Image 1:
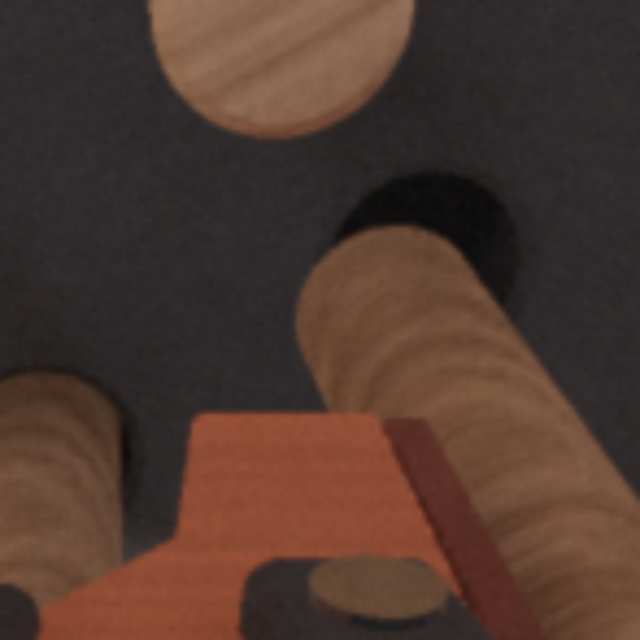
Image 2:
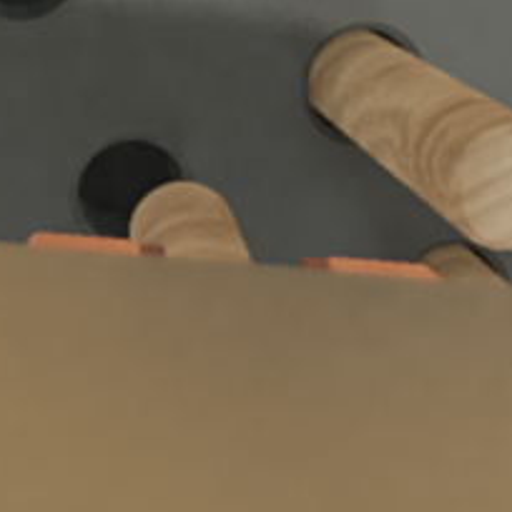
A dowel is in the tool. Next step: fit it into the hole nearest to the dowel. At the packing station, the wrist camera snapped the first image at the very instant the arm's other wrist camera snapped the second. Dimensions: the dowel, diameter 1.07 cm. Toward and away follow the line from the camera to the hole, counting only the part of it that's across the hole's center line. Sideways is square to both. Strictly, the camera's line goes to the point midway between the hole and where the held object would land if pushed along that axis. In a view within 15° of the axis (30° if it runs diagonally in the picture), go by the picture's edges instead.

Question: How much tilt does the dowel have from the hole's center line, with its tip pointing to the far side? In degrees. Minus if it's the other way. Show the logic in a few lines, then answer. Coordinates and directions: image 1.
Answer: If it were straight, the dowel would be seen about 22° from end-on
It's seen about 24° from end-on
Its tail end leans 24 - 22 = 2° to the far side, so its tip points to the near side
Answer: -2

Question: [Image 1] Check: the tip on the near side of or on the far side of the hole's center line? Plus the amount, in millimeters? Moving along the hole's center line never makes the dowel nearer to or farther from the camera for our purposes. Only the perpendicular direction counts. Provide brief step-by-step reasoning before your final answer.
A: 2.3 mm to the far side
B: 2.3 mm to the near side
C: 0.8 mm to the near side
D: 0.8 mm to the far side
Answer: Image 1: tip at [383, 308], hole at [426, 268]
Image 2: tip at [181, 229], hole at [133, 195]
Let g be the gap along the axis, d the offset away from image 1's camera, and s the offset to the right in image 1
s ≈ -3.2 mm
In image 1 it looks 1.1 mm out along the axis: 0.36 g + 0.93 d + 0.03 s = 1.1
In image 2 it looks 5.3 mm out along the axis: 0.33 g - 0.94 d - 0.05 s = 5.3
Solving: g = 9.1 mm, d = -2.3 mm
Answer: B

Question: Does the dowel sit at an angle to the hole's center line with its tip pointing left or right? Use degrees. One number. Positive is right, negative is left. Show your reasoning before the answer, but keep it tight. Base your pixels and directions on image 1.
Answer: Tip at [383, 308]
30 mm back along its center line: [515, 536]
If it were straight, that would be at [464, 534]
The difference has a component of 46.5 px right
At about 22.33 px/mm, that's 46.5 / 22.33 = 2.1 mm
Its tail end leans asin(2.1 / 30) = 4° that way, so its tip points left
Answer: -4

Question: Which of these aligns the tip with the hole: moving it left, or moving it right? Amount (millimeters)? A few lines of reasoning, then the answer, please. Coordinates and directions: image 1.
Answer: Tip at [383, 308], hole at [426, 268]
Gap along the axis ≈ 9.3 mm
Pushed straight in, it lands at [365, 258]
Its miss has a component of 52.3 px left
Scale that way ≈ 16.26 px/mm
Offset = 52.3 / 16.26 = 3.2 mm
Answer: Right, 3.2 mm
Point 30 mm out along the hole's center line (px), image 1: [511, 465]
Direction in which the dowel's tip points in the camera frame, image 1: [0.00, -0.49, 0.87]
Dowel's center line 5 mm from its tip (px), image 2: [186, 245]
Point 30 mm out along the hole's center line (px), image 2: [179, 297]
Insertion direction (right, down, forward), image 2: [-0.12, -0.24, 0.96]
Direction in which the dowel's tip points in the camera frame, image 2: [-0.04, -0.24, 0.97]
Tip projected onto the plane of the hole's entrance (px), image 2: [167, 202]
